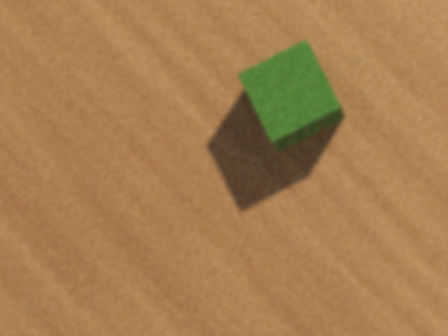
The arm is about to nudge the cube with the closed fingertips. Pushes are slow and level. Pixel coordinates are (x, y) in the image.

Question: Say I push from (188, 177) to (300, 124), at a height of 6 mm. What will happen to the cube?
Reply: It slides, and turns counterclockwise by about 30° (seen from above).
